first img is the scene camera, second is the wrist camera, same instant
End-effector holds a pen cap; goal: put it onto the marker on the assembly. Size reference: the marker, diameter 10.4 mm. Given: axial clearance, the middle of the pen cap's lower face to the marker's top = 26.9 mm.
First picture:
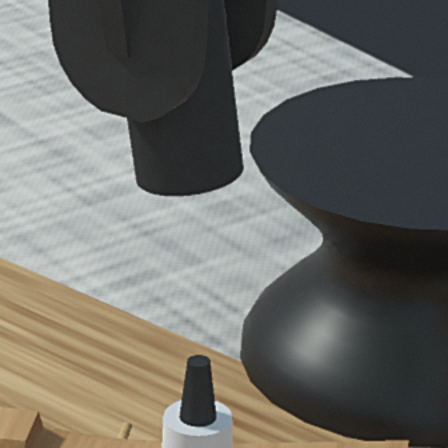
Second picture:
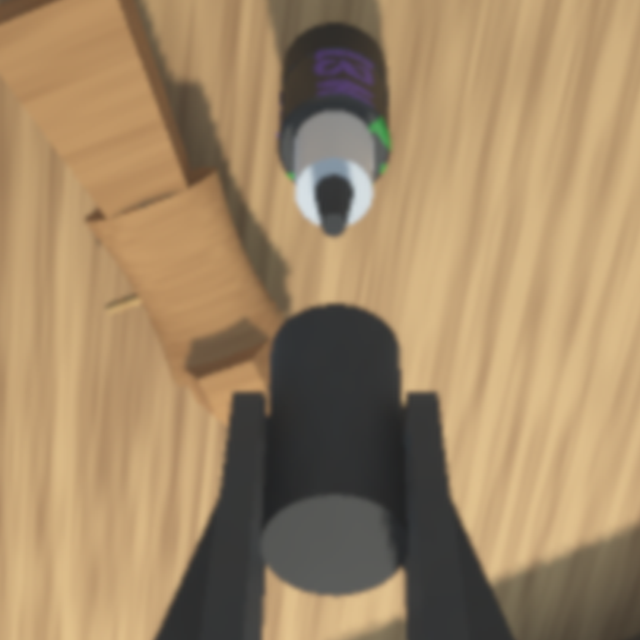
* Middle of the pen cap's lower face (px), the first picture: (190, 176)
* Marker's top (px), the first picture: (198, 360)
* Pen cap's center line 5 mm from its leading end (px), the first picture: (185, 139)
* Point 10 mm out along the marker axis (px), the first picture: (199, 295)
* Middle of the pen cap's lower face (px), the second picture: (335, 352)
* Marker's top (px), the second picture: (333, 225)
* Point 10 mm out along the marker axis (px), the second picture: (333, 264)
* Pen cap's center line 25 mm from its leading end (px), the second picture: (335, 521)
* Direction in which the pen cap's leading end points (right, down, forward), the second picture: [0.00, -0.69, 0.72]
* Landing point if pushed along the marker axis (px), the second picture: (335, 237)
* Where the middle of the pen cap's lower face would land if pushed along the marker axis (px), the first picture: (188, 358)
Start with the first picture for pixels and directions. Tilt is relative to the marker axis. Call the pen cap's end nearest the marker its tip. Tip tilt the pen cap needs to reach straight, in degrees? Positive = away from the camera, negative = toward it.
+5°
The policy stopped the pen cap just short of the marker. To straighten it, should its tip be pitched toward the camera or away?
Its tip should be pitched away from the camera.
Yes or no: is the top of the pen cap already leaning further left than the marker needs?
yes
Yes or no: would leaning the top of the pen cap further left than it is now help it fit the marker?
no
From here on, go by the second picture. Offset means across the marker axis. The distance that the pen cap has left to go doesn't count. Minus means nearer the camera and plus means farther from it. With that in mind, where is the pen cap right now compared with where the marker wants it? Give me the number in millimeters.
+2 mm
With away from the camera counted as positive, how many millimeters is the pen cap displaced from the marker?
2 mm
